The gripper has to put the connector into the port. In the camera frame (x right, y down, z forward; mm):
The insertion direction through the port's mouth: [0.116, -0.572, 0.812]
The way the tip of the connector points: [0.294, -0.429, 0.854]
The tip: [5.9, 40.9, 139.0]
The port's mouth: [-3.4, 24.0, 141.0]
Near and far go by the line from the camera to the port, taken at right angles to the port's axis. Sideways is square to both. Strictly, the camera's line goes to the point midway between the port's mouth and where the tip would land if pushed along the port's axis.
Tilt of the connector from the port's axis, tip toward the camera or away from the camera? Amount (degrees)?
Away, 7°
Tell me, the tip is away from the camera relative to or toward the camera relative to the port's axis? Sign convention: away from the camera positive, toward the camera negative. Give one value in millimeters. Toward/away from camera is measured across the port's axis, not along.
11.7
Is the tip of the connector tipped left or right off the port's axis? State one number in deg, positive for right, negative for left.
11
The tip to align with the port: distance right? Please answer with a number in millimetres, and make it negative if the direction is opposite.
-11.7
